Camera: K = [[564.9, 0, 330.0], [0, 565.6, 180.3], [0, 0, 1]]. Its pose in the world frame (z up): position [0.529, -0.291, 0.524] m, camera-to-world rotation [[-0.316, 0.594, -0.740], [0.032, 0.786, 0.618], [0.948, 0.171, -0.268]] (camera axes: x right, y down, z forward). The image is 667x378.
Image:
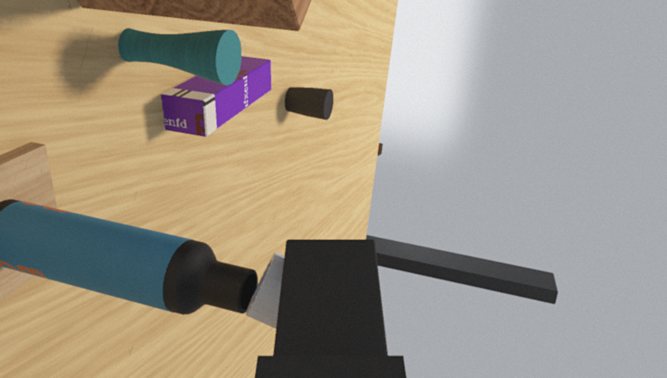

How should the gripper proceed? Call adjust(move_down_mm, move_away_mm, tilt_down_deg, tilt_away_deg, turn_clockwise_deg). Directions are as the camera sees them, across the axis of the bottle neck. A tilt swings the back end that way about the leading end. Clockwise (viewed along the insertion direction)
adjust(2.8, 3.6, -11, -24, 0)
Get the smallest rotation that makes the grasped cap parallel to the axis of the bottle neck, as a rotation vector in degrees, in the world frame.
[25, 6, 0]
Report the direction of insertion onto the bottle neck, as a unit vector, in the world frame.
[0.00, 0.00, -1.00]
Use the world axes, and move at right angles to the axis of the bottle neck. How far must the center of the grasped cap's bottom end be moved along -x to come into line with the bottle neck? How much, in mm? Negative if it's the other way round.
0.0
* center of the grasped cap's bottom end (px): (260,283)
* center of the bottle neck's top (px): (248,291)
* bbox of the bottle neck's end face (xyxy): [238, 269, 258, 314]
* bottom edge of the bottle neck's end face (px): (242,314)
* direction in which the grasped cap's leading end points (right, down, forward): [-0.90, -0.43, -0.09]
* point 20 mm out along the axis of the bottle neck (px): (320,309)
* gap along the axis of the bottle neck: 3.9 mm
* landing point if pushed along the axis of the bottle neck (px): (246,279)
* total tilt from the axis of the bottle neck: 26 deg
